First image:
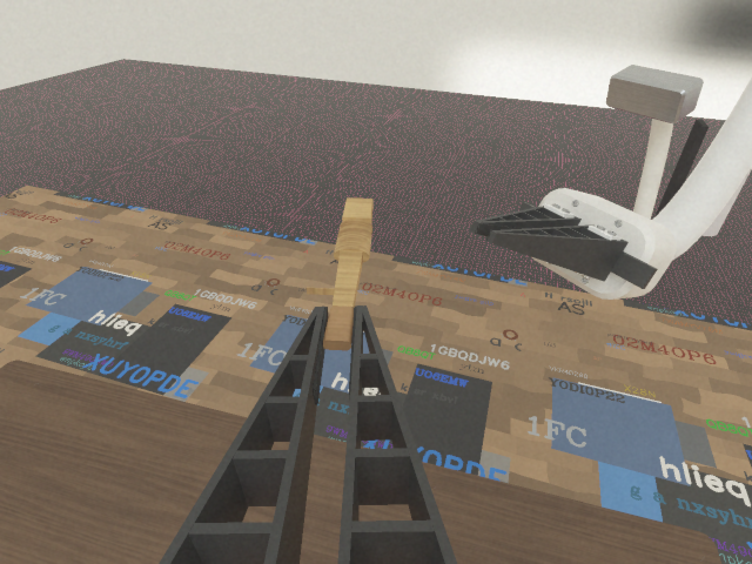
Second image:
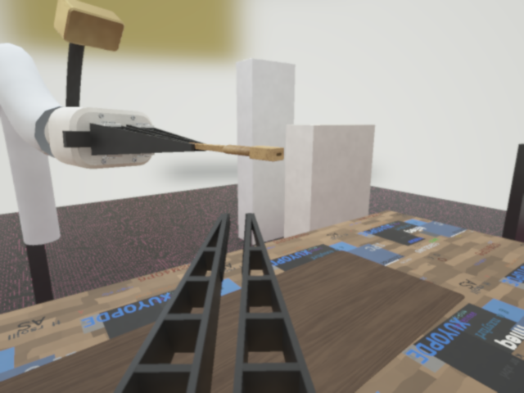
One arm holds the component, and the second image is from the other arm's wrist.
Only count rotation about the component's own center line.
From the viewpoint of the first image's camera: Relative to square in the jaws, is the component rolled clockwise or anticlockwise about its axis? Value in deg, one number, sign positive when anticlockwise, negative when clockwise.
-2.5
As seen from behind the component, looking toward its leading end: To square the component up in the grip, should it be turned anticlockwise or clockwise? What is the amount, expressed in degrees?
anticlockwise, 2.5 degrees
